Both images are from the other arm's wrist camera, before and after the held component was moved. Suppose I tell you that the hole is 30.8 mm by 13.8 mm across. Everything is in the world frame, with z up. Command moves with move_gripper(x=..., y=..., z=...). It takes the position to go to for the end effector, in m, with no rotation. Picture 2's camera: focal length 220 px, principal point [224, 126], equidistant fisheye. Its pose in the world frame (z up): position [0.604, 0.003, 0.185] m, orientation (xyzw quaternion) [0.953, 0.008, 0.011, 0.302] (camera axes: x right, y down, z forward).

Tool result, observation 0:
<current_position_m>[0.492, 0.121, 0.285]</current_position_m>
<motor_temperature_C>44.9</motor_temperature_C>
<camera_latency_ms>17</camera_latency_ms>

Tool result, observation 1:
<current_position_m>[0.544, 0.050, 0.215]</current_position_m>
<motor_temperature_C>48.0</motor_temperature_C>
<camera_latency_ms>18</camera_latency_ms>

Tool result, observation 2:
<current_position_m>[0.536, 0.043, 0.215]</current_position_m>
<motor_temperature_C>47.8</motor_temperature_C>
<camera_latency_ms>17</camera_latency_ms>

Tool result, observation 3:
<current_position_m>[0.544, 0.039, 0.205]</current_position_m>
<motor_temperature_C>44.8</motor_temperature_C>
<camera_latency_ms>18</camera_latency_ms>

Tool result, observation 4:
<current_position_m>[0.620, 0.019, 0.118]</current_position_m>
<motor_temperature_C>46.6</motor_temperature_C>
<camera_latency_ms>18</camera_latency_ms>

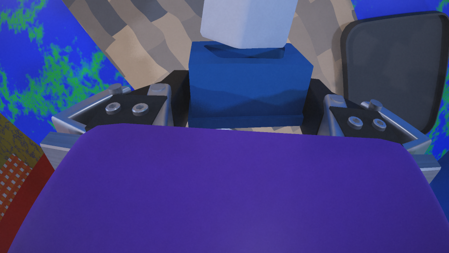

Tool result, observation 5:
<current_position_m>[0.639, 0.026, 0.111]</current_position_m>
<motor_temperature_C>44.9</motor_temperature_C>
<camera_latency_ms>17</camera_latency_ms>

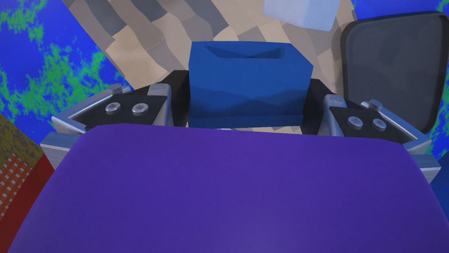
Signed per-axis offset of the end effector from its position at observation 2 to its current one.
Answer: [0.103, -0.017, -0.104]

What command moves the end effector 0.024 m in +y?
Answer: move_gripper(x=0.639, y=0.050, z=0.111)
